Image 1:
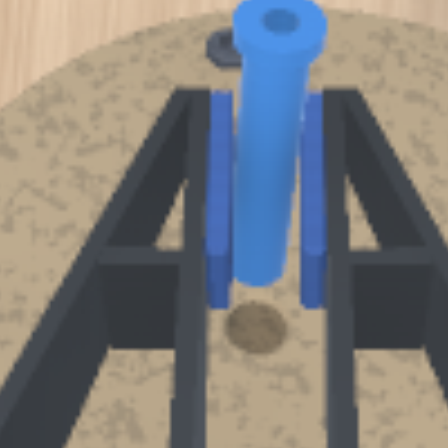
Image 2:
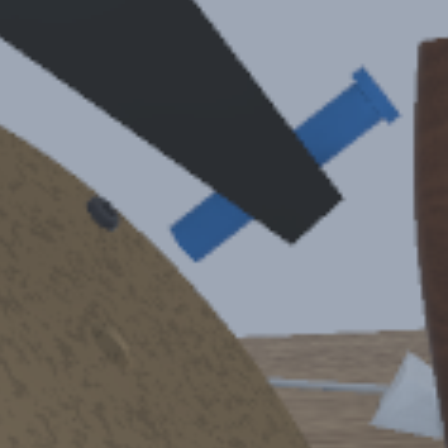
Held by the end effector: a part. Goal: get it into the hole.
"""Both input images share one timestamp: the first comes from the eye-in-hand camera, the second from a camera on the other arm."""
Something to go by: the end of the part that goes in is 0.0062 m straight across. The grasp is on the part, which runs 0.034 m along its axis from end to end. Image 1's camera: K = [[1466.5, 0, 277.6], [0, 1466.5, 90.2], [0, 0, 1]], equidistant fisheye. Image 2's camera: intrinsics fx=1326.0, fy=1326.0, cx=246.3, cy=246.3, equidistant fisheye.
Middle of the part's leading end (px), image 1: (255, 263)
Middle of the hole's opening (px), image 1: (257, 324)
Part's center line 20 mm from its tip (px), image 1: (269, 129)
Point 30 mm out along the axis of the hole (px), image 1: (301, 169)
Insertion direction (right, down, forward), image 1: [-0.16, 0.64, 0.75]
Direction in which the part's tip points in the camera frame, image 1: [-0.08, 0.72, 0.69]
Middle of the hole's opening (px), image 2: (113, 345)
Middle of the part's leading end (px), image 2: (184, 244)
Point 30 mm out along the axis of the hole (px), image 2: (271, 208)
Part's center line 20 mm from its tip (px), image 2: (300, 153)
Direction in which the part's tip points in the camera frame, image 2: [-0.78, 0.60, 0.17]
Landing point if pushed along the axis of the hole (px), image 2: (96, 322)
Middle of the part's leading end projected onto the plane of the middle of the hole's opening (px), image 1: (234, 345)
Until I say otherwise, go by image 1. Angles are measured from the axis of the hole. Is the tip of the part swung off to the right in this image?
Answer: Yes.
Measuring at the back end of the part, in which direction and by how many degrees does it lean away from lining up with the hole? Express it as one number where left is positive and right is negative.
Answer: +6°
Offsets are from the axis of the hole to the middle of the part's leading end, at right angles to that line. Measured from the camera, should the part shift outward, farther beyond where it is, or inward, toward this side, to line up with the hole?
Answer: Outward
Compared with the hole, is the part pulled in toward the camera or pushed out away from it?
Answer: Pulled in
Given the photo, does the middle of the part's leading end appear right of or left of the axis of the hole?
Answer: Left
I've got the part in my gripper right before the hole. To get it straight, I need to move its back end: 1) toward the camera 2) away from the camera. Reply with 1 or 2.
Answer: 1
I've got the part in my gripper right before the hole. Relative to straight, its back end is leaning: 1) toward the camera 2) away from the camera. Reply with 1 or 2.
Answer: 2
